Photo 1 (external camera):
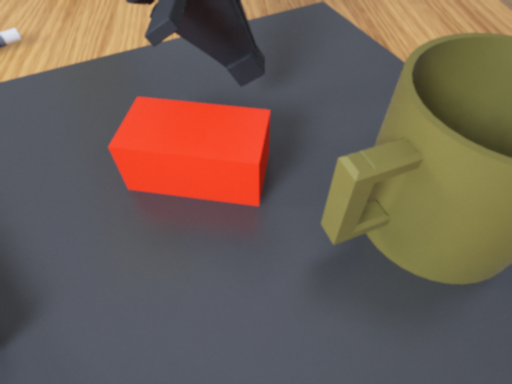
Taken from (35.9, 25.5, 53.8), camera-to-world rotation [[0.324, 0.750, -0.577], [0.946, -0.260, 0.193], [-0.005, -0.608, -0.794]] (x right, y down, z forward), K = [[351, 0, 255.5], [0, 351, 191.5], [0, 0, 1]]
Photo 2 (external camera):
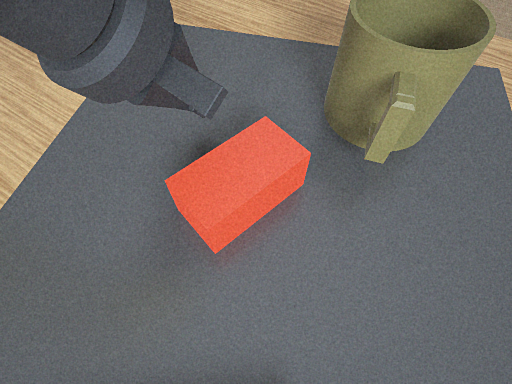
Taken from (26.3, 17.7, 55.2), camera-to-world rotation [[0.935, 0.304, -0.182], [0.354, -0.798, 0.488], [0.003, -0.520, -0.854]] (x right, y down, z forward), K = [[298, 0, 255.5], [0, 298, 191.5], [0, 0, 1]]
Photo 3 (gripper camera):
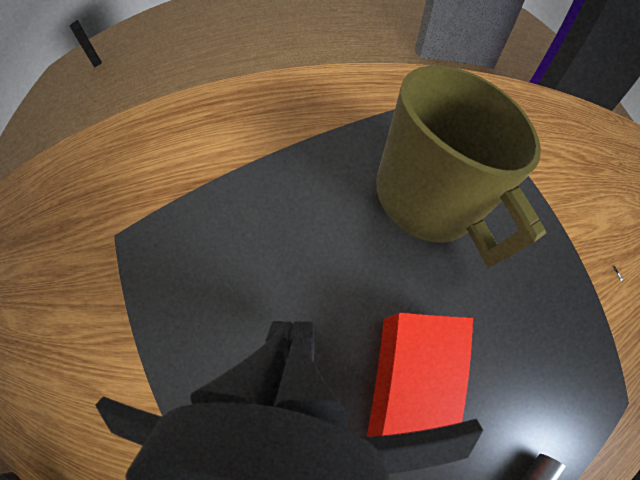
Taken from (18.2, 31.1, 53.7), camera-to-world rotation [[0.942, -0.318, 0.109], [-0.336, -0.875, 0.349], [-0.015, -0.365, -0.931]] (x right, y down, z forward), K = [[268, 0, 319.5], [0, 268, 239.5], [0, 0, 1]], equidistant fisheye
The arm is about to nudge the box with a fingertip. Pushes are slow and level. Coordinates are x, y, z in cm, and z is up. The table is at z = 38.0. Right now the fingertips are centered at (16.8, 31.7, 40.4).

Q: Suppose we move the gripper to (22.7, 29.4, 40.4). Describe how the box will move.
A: It slides, and turns clockwise by about 30° (seen from above).

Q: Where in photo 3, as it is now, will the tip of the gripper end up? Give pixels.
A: (419, 337)

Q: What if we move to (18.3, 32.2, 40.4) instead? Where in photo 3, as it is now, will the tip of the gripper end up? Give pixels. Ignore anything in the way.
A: (319, 319)

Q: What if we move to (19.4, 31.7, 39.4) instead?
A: (341, 321)

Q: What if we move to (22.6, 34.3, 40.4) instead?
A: (382, 252)

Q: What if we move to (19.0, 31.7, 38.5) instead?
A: (333, 325)

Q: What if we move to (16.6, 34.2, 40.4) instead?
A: (273, 292)

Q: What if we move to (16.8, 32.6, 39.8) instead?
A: (289, 322)
